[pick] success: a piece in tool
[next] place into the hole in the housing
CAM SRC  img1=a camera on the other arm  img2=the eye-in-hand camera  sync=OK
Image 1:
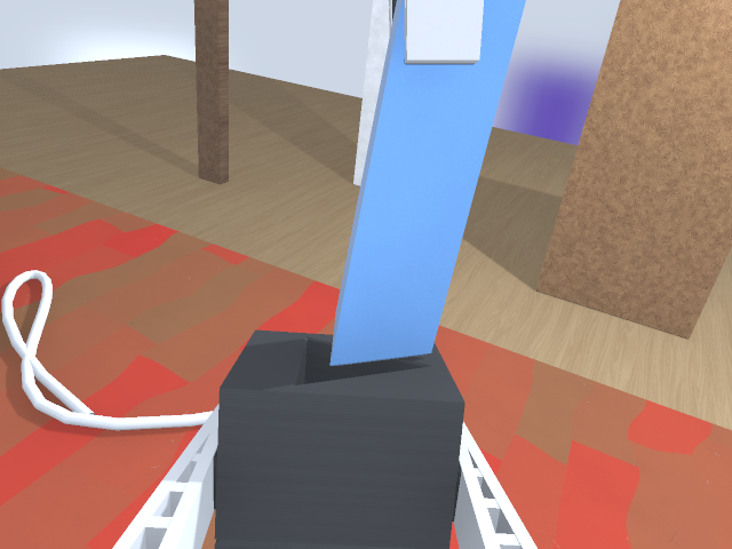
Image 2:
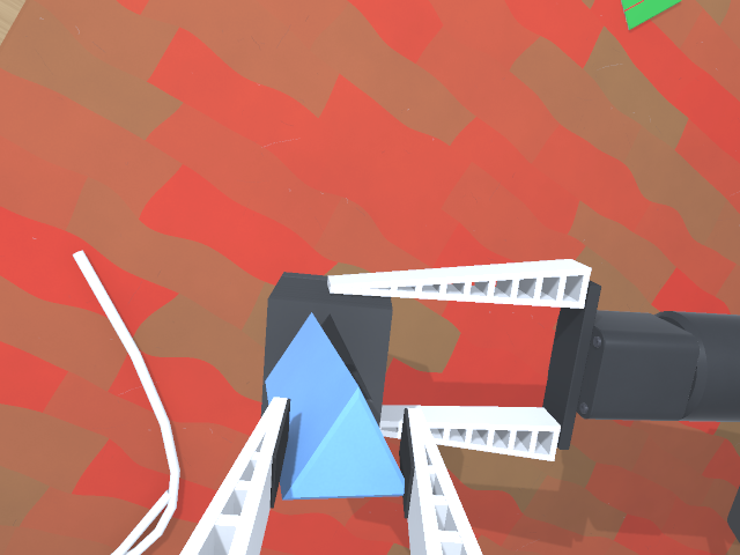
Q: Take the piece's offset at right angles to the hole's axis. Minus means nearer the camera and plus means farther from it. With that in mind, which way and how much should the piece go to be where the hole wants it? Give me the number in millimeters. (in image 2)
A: +5 mm

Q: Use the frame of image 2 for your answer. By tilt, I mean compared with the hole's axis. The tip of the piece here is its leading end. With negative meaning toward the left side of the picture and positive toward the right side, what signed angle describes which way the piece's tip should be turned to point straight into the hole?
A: +11°

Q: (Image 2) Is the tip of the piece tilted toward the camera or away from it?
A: away

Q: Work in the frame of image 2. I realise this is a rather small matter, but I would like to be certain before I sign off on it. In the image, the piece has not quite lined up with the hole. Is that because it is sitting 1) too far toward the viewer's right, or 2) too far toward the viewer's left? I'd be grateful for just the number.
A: 2

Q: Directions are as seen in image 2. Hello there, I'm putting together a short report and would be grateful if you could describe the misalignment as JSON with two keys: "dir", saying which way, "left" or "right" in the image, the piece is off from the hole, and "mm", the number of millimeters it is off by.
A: {"dir": "left", "mm": 8}
